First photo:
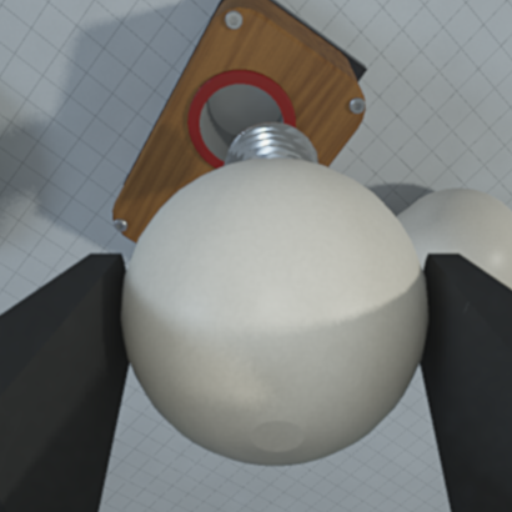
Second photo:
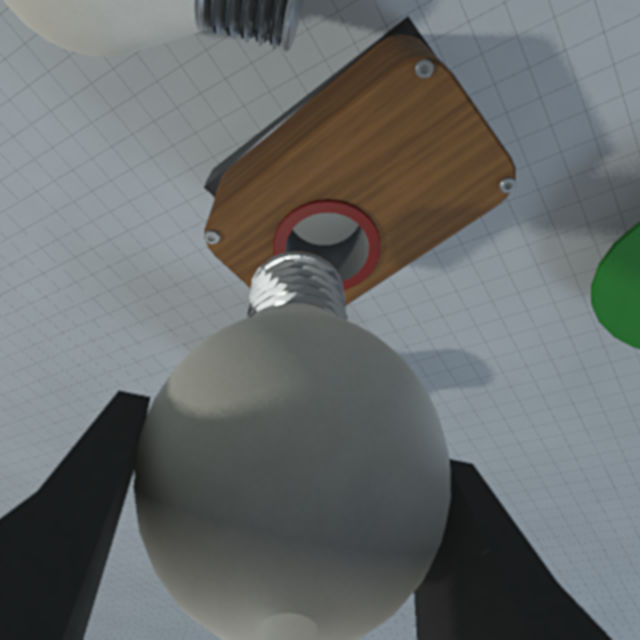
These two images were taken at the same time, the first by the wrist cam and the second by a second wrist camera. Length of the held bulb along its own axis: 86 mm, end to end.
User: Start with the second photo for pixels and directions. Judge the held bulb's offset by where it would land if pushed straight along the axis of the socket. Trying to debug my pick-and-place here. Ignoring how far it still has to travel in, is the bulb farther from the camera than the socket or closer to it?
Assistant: Closer
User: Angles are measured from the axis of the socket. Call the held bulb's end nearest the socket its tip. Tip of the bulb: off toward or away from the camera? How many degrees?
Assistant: Away, 3°
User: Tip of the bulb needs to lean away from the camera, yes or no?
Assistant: No
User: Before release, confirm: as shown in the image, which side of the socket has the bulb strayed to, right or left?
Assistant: Left
